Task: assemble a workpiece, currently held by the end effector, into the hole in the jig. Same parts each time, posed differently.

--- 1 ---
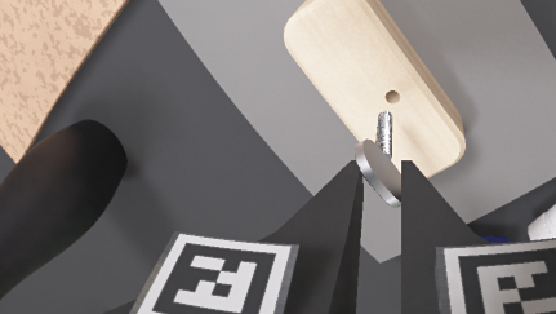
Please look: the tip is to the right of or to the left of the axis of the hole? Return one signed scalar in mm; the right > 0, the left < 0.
-1.3
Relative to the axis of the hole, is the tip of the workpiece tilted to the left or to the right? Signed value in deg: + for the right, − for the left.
-2
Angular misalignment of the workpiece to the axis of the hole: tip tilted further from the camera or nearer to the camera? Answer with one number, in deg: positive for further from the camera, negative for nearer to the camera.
1
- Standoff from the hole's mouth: 11.7 mm

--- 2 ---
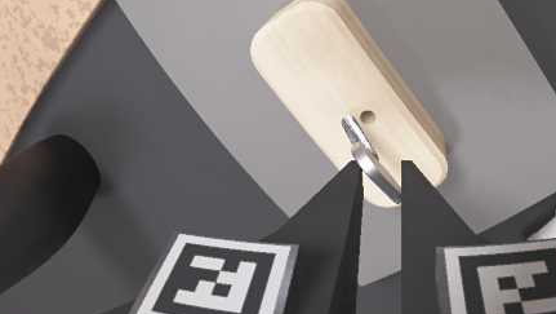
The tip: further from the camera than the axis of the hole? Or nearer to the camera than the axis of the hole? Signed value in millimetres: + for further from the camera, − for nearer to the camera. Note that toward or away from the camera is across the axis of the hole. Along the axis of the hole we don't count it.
1.2
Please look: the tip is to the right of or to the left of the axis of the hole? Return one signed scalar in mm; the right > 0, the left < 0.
-4.7
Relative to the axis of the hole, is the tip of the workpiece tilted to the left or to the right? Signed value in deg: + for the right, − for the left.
-20
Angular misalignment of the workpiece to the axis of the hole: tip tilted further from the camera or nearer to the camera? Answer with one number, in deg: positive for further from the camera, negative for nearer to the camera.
6
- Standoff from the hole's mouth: 2.3 mm

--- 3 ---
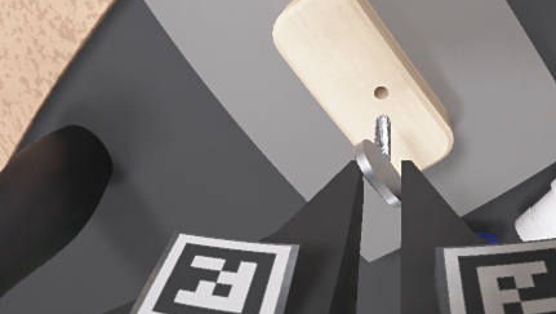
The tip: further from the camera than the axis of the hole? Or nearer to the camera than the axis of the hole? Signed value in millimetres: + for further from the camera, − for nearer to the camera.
1.5
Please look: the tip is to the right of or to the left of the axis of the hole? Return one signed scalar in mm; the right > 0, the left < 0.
0.7
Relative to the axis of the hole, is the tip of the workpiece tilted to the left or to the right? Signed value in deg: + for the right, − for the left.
0
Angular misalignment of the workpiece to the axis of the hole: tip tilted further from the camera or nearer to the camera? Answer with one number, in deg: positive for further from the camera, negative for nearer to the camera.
2
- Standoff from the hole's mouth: 13.9 mm

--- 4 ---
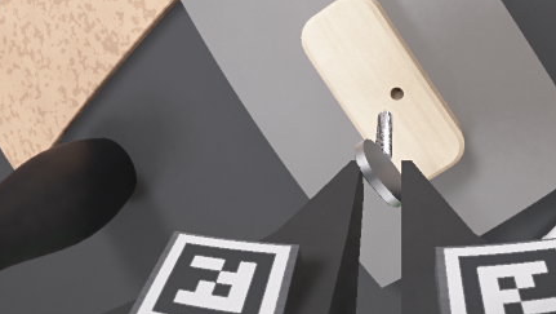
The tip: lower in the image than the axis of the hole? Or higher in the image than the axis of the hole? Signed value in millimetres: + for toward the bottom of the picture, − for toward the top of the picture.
0.7
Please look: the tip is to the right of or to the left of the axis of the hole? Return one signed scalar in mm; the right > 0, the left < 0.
-1.5
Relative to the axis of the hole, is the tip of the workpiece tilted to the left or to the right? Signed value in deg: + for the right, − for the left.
-3
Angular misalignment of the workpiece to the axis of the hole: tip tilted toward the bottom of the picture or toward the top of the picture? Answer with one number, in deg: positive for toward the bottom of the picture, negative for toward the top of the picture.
-14
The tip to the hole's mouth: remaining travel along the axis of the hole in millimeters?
Hard to tell from nearly end-on: probably 17 to 33 mm. A side view would settle it.

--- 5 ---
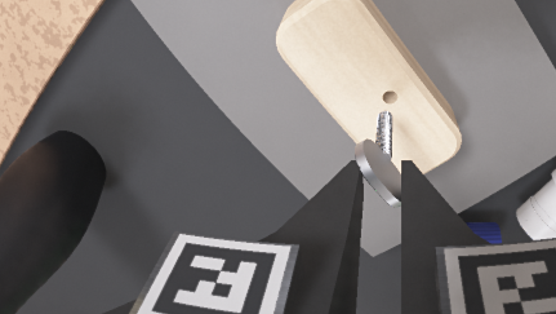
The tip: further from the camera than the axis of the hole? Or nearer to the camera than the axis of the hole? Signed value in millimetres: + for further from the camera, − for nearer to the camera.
-0.2
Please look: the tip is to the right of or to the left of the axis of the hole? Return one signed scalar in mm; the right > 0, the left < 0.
-1.8
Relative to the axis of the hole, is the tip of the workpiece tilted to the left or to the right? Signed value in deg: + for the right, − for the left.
4
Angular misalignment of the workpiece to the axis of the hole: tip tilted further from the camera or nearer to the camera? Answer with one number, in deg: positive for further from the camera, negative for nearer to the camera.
4
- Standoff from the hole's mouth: 10.2 mm

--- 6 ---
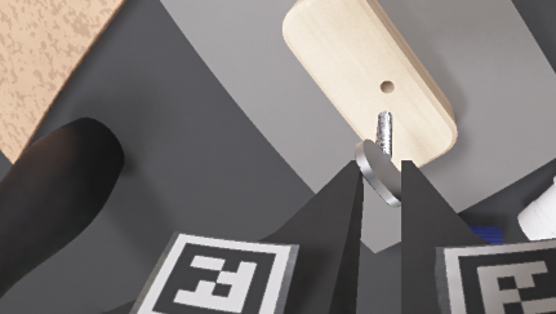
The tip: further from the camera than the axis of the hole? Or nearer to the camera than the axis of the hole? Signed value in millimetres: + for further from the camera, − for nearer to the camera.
0.0
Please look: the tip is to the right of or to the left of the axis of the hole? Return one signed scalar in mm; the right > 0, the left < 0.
0.0
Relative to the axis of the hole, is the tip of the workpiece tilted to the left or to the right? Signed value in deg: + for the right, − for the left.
0
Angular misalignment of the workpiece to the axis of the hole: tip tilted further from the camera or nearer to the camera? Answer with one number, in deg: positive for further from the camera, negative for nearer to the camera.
0
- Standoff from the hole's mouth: 18.2 mm

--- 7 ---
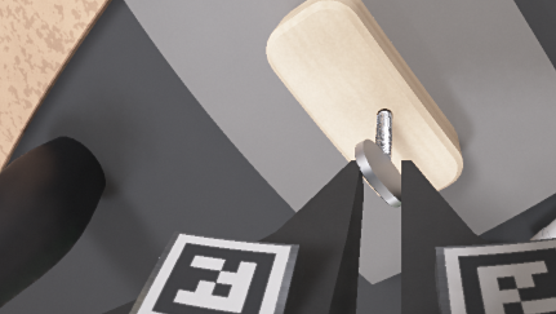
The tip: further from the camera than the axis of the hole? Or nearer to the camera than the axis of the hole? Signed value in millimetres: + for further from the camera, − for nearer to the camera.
-0.1
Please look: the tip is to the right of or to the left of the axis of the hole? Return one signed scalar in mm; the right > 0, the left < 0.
0.0
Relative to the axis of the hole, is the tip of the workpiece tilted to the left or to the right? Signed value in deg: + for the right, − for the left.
0
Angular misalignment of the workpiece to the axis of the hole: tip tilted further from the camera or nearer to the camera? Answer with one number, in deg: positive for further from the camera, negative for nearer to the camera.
0
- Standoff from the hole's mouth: 1.0 mm

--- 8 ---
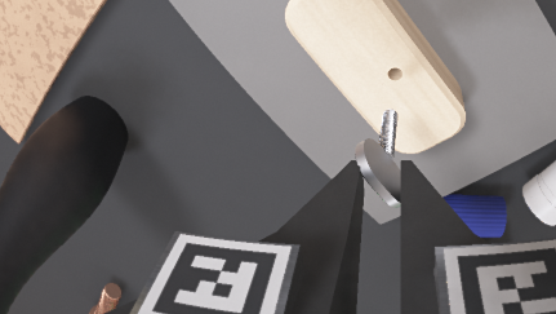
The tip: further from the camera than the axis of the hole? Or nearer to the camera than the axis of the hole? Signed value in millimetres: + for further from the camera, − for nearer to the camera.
2.6
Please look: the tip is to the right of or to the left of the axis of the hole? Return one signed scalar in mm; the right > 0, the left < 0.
-1.0
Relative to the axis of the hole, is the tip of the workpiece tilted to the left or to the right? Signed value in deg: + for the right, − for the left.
3
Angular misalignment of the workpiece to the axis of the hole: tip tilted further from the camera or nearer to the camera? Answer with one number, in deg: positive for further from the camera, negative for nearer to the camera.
7
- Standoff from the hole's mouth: 16.0 mm
